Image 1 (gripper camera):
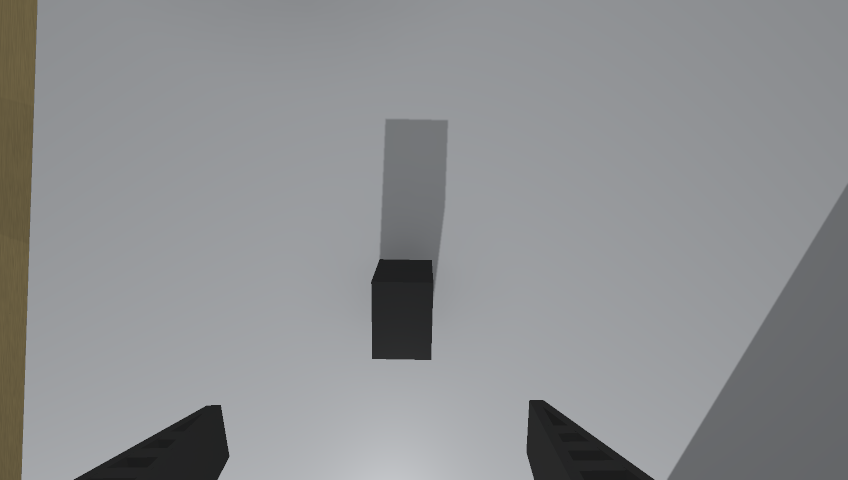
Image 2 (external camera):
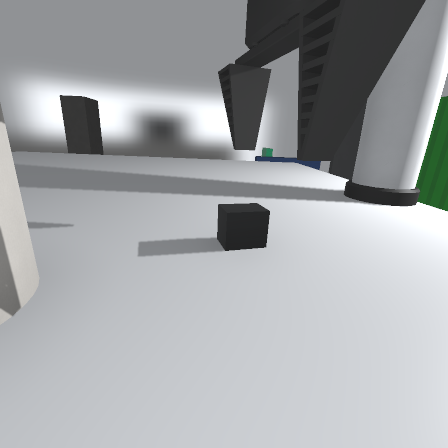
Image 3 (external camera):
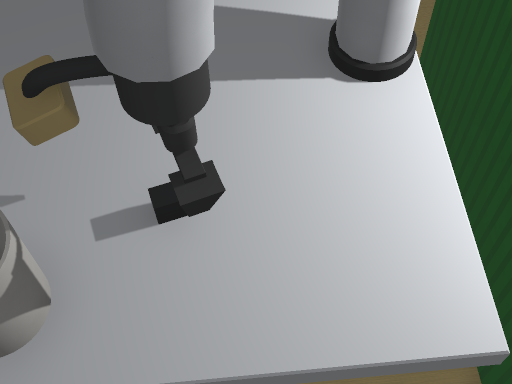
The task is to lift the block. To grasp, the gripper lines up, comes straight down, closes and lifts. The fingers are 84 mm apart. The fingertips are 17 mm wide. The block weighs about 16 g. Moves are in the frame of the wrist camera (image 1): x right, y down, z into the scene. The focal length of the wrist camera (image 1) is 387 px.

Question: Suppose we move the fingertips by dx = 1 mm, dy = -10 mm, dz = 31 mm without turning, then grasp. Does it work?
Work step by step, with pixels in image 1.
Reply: Open fingertips: [272, 361] and [507, 357]
Their height above the table: 31 mm
Way in: clear.
Between the pads: nothing. They close 4 mm short of it.
Answer: No
